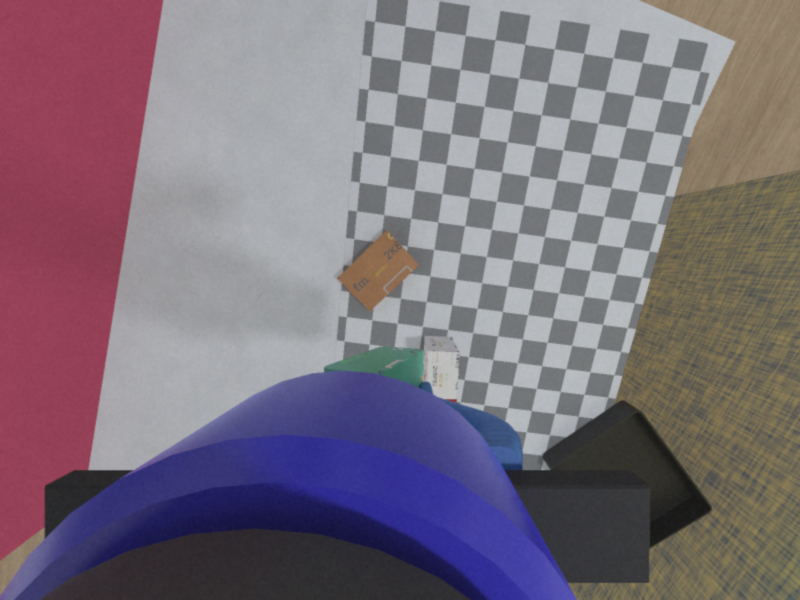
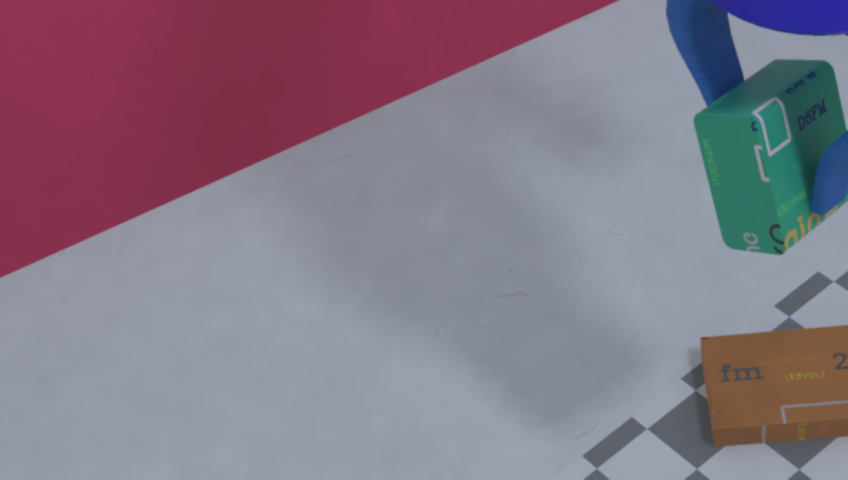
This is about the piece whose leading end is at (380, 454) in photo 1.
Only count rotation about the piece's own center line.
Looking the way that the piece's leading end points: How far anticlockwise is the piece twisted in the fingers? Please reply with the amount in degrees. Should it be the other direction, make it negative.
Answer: -22.4

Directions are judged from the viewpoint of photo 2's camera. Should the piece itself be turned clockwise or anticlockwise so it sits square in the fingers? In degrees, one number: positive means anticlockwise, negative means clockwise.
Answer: -22.4
